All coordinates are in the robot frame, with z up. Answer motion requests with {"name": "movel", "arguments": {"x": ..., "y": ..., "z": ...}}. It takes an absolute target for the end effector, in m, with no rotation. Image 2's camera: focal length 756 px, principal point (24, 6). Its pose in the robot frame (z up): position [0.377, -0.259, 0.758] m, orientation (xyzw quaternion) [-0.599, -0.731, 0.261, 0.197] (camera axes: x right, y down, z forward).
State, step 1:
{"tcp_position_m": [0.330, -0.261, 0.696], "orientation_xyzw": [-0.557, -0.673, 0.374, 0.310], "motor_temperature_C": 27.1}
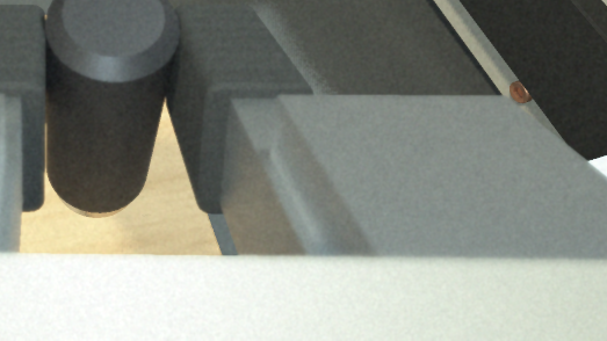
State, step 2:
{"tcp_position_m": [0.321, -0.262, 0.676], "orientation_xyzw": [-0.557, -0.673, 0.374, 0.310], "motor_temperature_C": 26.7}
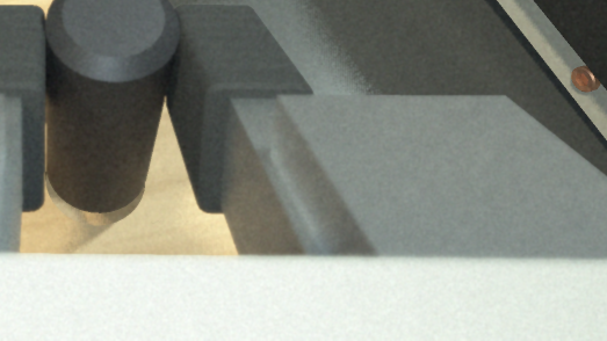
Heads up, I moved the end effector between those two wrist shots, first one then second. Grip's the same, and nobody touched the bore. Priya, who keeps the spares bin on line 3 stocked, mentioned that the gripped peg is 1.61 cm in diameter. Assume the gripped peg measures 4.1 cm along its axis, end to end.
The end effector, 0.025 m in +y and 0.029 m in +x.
{"name": "movel", "arguments": {"x": 0.350, "y": -0.237, "z": 0.676}}
